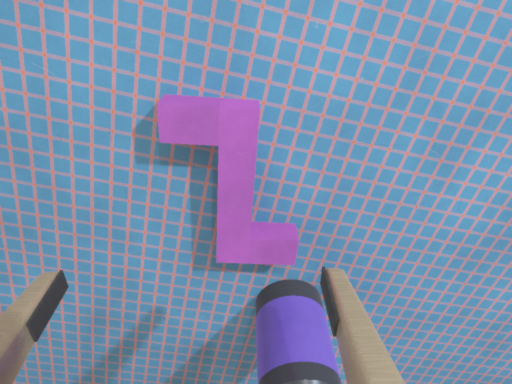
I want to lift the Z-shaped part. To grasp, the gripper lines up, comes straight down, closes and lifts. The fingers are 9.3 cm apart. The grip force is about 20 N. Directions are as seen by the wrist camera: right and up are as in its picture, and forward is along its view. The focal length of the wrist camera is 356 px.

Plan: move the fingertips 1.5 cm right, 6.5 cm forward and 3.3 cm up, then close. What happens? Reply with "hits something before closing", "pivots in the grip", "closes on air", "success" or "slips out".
success

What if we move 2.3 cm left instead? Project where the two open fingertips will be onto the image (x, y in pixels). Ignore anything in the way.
(3, 278) and (259, 274)

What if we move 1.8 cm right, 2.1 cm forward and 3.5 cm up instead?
(134, 182) and (353, 181)

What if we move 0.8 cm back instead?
(53, 284) and (325, 280)

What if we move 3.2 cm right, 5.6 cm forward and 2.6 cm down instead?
(184, 302) and (361, 299)

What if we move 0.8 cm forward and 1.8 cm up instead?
(77, 226) and (317, 224)
